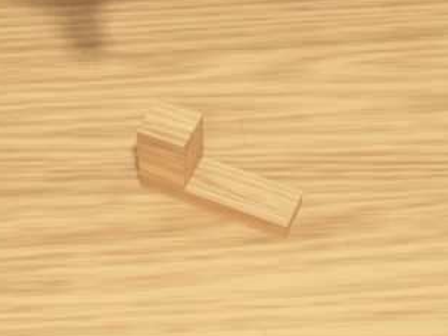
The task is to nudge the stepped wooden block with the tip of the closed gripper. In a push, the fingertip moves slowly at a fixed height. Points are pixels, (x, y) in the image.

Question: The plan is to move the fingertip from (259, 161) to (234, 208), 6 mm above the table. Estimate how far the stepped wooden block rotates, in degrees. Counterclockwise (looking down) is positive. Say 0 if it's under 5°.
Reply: -40
